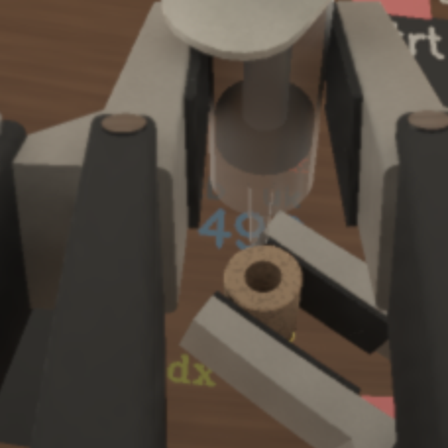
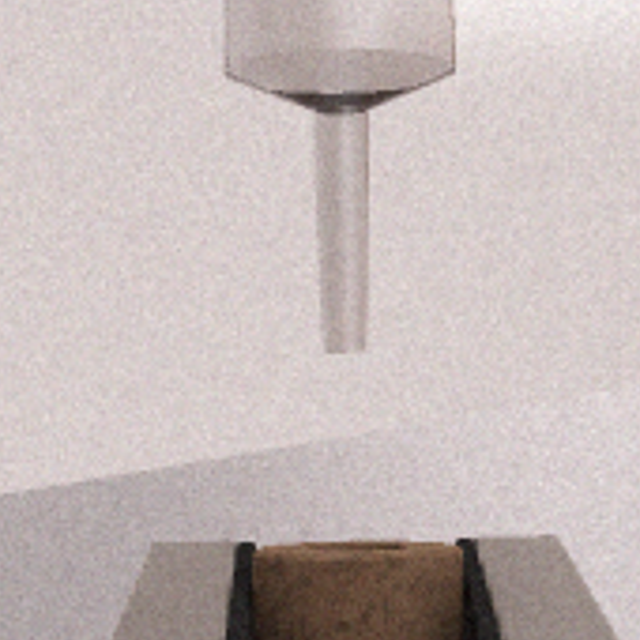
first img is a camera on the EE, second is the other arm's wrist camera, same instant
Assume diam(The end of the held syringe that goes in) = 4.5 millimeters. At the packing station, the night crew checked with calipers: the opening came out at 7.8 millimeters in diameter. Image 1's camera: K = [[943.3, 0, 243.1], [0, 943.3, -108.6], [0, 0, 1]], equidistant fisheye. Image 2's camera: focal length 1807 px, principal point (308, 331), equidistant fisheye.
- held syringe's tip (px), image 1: (258, 239)
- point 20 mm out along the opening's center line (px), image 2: (353, 285)
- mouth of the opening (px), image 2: (357, 547)
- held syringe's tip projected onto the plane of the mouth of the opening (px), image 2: (347, 546)
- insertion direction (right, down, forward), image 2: [0.01, 1.00, -0.05]
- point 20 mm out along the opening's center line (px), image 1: (266, 225)
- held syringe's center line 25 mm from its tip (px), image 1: (262, 163)
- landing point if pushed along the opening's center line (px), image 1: (256, 276)
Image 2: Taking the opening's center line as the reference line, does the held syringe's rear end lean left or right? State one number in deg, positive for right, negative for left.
0
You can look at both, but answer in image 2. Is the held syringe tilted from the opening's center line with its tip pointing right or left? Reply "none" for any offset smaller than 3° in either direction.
none
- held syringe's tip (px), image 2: (344, 352)
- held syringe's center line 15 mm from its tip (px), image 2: (341, 159)
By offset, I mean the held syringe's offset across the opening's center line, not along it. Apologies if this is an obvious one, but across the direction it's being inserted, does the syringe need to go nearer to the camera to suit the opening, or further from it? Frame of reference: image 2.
nearer
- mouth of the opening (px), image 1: (263, 276)
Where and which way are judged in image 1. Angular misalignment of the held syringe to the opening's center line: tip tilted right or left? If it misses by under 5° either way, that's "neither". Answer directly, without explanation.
neither
